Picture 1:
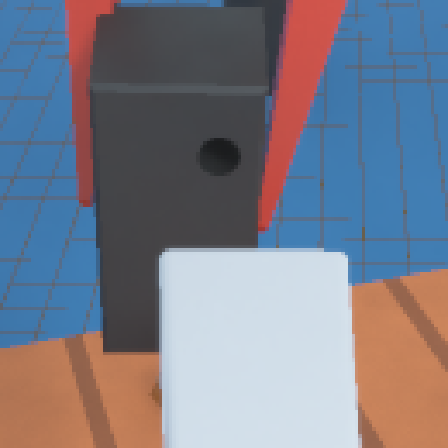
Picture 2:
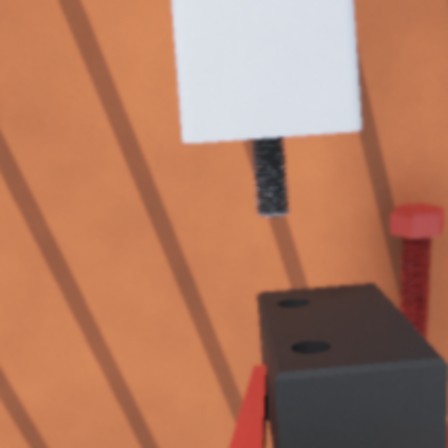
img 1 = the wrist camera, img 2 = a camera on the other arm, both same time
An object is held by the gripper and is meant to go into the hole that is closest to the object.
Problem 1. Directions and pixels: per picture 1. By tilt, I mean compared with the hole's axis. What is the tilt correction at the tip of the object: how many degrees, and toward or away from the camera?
4° toward the camera

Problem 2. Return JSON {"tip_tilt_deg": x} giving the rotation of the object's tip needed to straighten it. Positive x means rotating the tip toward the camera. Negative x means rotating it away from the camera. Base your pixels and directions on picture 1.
{"tip_tilt_deg": 4}

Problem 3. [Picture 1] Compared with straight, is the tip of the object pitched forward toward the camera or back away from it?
The tip is pitched back away from the camera.

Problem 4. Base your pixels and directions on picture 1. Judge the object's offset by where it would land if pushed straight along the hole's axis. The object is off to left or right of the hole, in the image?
Right

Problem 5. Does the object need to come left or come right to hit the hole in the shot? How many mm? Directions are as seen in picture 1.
Left, 4 mm

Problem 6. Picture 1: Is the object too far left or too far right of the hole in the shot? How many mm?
Right, 4 mm

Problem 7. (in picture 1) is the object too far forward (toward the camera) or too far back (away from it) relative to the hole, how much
too far back, 8 mm

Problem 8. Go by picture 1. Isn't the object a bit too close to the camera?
No

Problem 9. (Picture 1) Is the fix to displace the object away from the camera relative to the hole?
No
